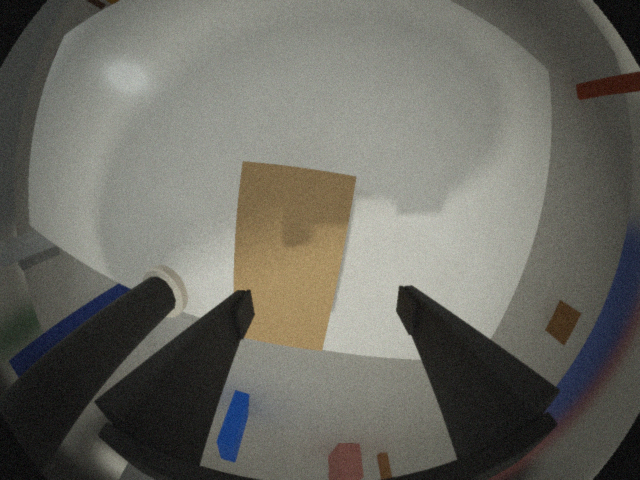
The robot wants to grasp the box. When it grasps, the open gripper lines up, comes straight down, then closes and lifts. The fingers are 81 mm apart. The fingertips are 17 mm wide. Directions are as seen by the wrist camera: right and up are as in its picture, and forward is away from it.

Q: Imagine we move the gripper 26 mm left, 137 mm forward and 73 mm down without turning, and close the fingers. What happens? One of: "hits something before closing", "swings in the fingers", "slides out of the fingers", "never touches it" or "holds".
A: hits something before closing

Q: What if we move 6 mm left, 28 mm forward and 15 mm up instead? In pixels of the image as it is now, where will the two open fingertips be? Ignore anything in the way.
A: [254, 269] and [375, 266]

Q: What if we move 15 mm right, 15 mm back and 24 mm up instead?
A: [273, 264] and [436, 258]
